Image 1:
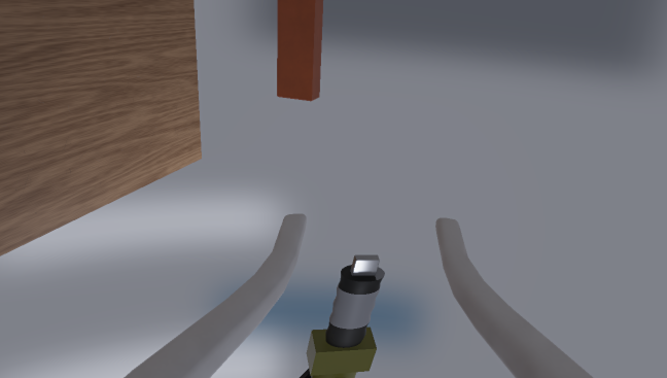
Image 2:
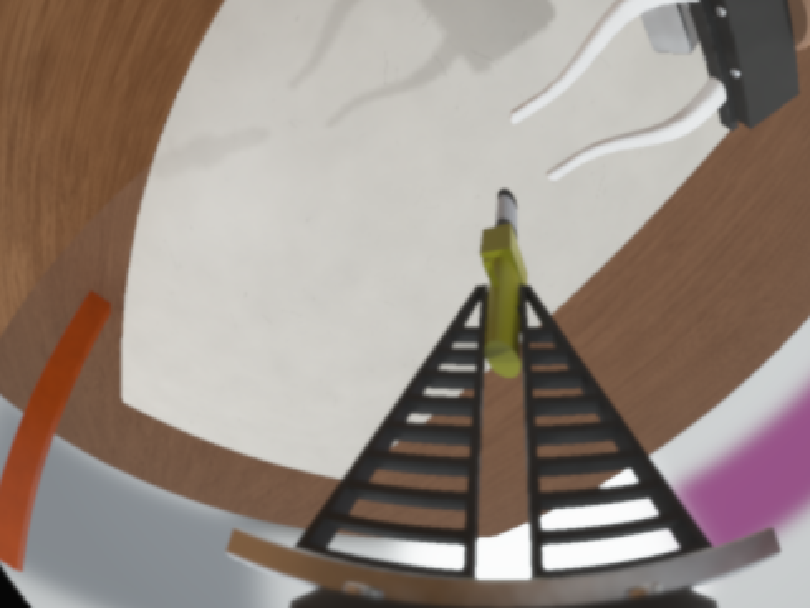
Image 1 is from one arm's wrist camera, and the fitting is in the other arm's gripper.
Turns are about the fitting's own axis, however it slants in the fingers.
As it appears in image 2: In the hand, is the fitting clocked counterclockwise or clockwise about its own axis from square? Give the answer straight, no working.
counterclockwise

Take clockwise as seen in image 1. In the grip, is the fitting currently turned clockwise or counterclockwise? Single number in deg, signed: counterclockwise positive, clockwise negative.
-16

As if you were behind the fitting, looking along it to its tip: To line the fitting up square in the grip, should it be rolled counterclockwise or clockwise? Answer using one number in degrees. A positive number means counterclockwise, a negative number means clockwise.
-16
